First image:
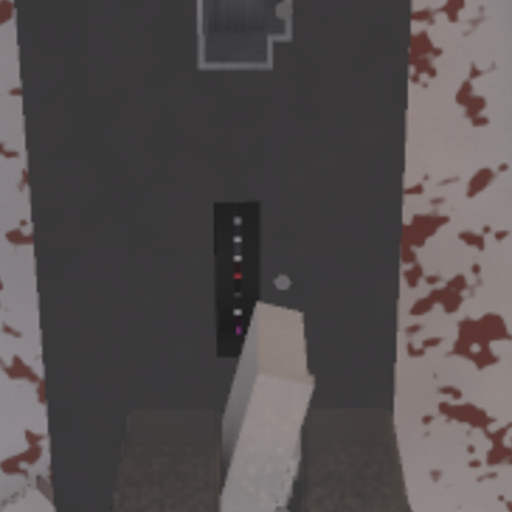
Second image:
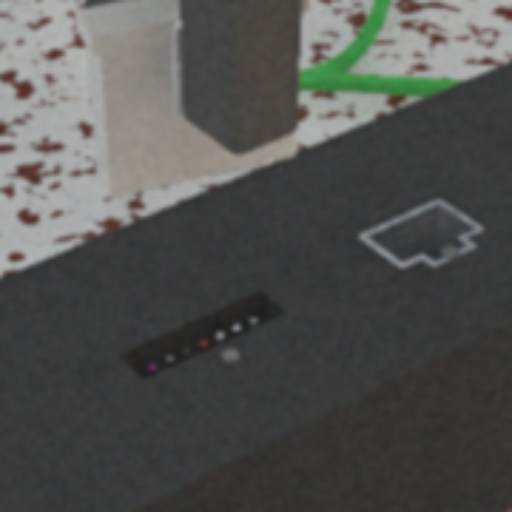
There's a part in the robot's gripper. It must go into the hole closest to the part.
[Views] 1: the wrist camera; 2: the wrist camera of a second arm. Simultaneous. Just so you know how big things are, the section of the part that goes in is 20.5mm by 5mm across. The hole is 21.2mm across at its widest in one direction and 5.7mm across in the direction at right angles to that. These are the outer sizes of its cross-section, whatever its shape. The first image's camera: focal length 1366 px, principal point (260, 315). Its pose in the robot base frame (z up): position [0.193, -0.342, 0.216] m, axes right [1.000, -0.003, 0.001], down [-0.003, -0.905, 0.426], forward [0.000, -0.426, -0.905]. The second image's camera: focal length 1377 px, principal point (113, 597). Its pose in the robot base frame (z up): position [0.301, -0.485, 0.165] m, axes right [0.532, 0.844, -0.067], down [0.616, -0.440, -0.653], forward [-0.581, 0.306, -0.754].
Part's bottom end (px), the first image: (254, 388)
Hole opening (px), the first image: (237, 281)
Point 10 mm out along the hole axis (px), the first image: (236, 315)
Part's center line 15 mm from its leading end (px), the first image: (256, 459)
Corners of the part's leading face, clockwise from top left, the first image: (256, 300), (301, 311), (253, 470), (210, 461)
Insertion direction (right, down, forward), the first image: [0.00, -0.43, 0.90]
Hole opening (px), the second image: (203, 333)
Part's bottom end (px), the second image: (195, 167)
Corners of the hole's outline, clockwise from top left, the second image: (117, 355), (260, 289), (288, 312), (143, 380)
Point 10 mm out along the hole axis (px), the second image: (201, 264)
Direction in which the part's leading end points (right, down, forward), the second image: [0.06, 0.65, 0.76]
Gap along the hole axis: 24.5 mm
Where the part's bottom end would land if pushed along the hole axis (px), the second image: (200, 349)
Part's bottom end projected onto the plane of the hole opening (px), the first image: (255, 295)

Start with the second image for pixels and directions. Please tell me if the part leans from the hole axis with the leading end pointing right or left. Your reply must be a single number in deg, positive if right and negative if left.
-0.3

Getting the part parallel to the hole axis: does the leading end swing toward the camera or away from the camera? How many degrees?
Toward, 0.5°

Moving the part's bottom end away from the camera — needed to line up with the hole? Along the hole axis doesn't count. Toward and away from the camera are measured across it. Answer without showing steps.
Yes

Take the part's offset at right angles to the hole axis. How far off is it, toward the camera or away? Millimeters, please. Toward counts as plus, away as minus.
+2.9 mm

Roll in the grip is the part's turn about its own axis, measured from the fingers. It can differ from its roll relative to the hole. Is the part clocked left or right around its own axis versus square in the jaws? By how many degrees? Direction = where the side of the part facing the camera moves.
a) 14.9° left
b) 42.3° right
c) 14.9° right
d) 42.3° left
a

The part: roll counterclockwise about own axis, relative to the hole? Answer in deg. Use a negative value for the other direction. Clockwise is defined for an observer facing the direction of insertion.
-14.9
